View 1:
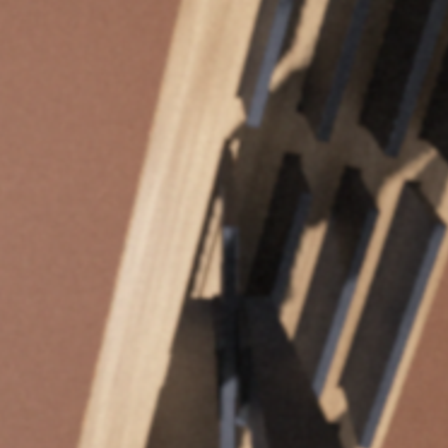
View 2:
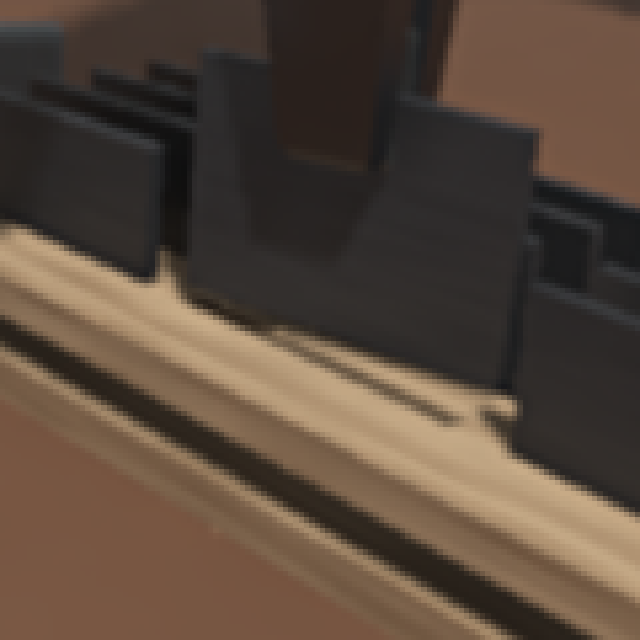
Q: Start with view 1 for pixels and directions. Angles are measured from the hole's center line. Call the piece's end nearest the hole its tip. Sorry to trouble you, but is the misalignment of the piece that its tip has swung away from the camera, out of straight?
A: No
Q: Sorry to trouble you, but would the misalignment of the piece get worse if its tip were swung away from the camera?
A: No
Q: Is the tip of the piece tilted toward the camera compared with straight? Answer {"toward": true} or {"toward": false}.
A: {"toward": true}
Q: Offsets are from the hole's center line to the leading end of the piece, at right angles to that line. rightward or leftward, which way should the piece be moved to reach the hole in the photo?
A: leftward
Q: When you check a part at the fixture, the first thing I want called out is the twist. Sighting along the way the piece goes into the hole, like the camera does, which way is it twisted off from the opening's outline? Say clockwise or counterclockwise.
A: counterclockwise
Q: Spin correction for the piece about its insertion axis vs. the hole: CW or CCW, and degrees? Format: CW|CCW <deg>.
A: CW 13
